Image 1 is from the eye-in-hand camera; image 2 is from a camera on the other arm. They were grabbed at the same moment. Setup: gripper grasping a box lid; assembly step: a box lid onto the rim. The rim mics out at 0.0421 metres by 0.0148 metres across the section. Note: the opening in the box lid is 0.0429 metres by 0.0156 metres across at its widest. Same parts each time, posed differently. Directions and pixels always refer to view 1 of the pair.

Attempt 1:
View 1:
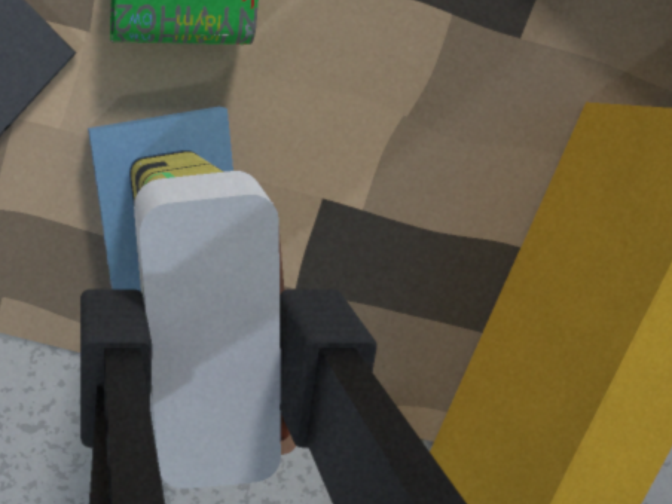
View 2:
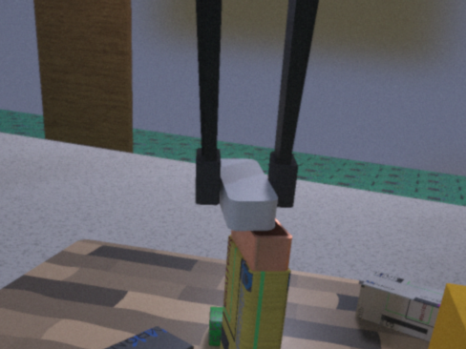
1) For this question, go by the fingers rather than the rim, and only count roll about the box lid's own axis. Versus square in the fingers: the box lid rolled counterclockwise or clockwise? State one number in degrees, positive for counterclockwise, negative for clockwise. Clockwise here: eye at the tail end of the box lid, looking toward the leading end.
6
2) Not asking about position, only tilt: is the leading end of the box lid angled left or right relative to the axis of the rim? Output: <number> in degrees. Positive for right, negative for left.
2
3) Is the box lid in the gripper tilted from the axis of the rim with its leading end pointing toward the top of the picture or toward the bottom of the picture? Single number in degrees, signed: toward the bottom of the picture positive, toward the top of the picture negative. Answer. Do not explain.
-8
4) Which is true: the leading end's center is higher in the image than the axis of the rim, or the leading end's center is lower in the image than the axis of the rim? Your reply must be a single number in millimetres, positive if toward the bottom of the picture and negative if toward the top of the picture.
-5.3

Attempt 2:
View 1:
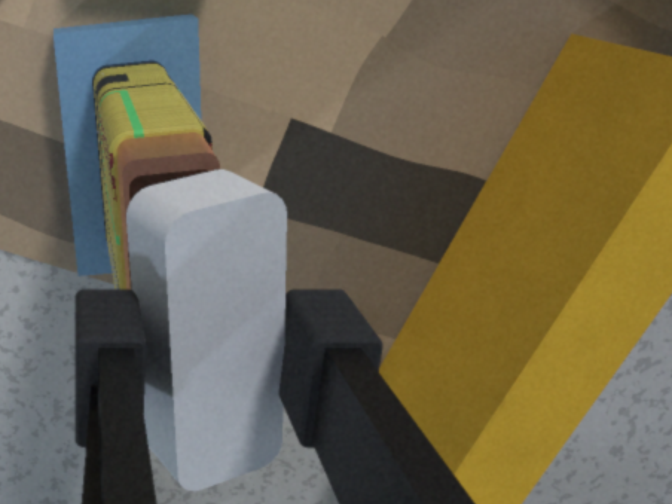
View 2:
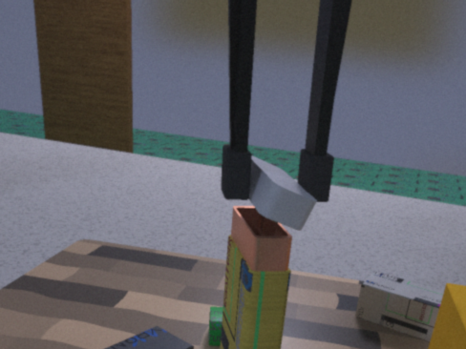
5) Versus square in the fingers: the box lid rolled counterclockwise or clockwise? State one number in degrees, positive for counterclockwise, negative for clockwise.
6
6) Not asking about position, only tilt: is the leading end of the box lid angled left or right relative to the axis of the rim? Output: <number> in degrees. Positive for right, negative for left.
-19
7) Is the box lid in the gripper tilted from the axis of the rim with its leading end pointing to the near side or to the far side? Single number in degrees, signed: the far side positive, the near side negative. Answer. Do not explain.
-8
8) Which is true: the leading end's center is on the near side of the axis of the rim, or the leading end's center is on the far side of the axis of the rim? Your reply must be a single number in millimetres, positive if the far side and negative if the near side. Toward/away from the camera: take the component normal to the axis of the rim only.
2.7

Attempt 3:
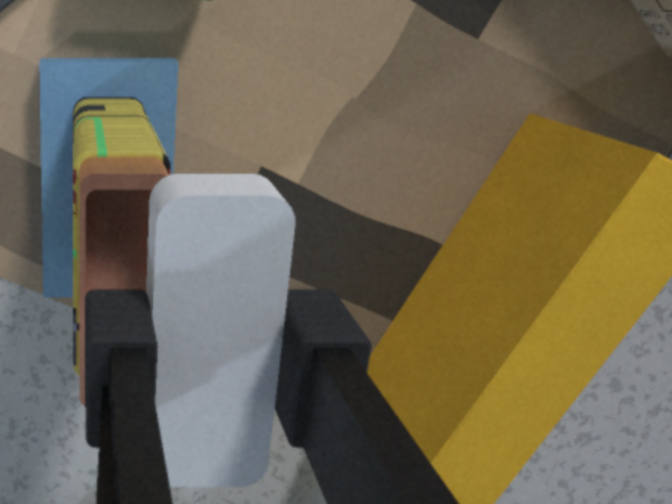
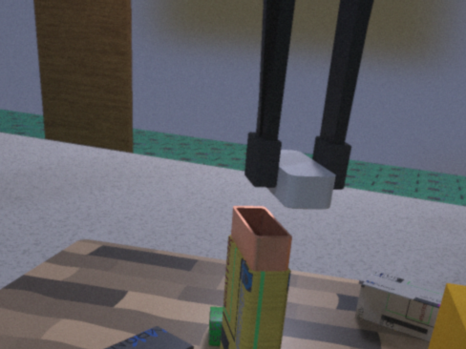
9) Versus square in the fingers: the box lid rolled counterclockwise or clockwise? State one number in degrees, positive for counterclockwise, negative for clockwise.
0
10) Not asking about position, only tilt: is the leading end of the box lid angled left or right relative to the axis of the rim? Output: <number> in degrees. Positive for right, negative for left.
1
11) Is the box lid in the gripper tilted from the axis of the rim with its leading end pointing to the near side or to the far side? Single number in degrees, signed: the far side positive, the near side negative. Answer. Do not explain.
-1

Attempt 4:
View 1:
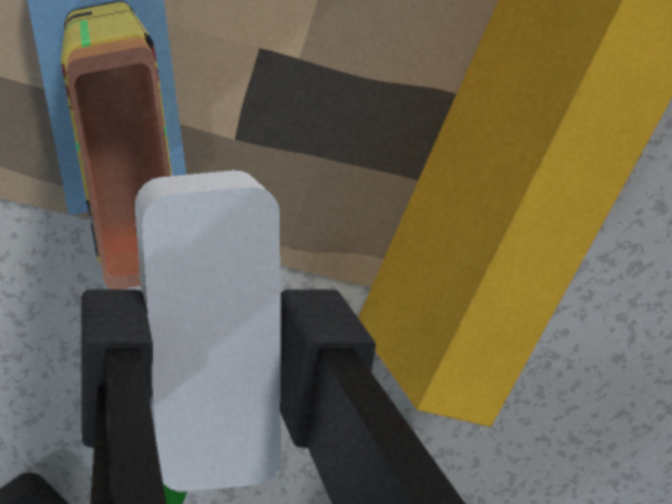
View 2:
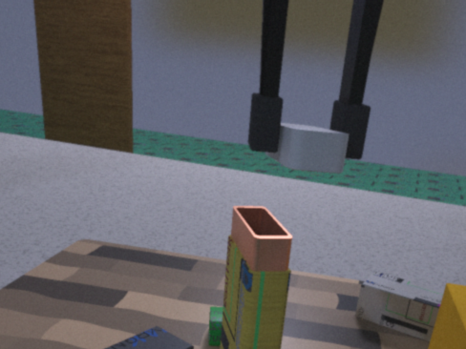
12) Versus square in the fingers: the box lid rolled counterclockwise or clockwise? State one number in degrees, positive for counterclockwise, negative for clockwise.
5
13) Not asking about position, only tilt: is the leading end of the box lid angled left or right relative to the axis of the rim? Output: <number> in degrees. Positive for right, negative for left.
-2
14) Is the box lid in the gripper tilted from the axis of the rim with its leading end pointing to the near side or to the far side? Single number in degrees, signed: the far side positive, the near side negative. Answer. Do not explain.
4
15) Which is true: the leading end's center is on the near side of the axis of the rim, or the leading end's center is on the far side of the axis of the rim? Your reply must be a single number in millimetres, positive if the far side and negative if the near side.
17.9

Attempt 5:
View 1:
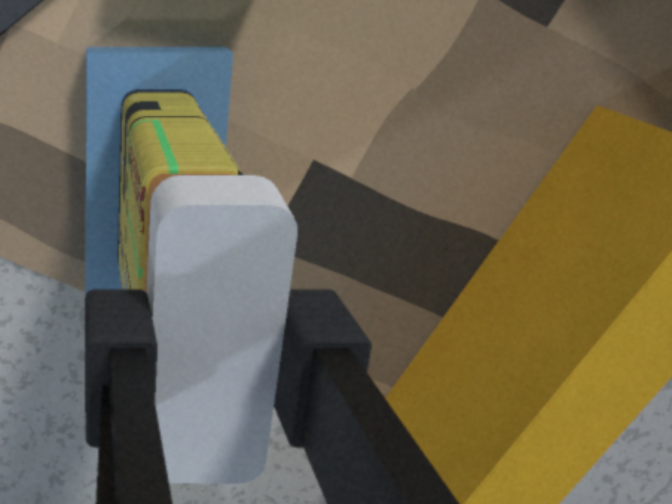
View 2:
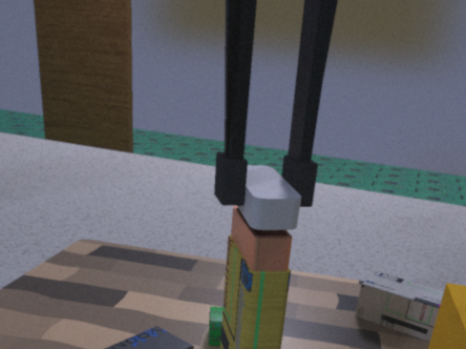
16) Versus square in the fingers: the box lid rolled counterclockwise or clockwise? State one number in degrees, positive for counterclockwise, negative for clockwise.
0
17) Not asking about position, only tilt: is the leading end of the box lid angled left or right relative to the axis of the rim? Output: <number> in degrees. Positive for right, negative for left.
1
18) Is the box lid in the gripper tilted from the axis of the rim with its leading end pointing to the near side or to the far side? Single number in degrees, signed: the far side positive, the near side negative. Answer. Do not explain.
-3
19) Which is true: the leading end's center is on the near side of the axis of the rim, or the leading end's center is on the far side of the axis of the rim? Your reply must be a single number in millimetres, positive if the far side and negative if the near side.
-2.8

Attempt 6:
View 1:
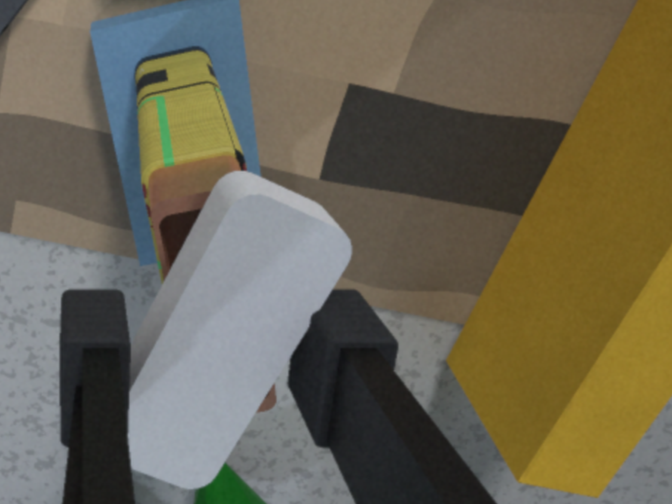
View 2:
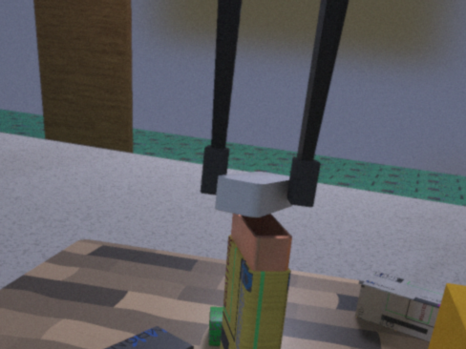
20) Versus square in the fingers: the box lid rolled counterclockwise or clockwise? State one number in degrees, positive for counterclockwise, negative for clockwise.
-24
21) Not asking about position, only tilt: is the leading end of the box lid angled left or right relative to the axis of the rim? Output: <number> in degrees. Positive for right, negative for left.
-4
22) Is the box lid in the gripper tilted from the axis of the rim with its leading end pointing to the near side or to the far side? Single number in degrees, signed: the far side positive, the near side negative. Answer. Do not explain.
5
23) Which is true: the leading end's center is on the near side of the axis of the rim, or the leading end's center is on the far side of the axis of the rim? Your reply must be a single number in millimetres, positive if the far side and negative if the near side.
-2.3
